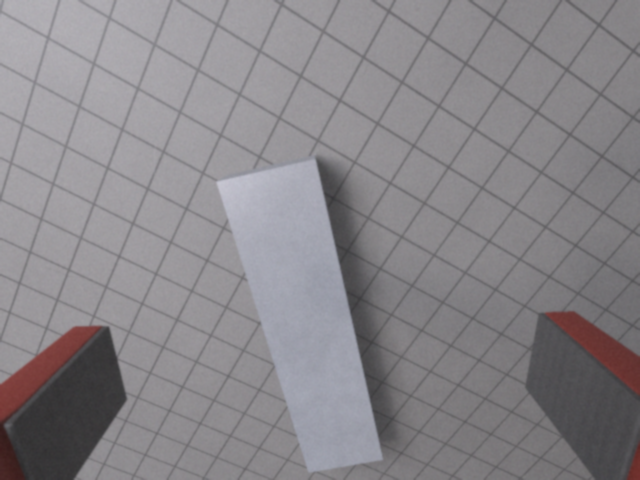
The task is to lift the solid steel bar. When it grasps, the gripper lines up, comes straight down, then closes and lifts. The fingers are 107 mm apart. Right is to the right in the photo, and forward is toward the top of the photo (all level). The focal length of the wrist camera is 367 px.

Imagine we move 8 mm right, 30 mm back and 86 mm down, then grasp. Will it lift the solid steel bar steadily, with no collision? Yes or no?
Yes

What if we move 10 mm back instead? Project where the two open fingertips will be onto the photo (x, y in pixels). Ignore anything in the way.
(125, 394) and (523, 382)

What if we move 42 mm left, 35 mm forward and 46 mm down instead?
(46, 195) and (354, 185)
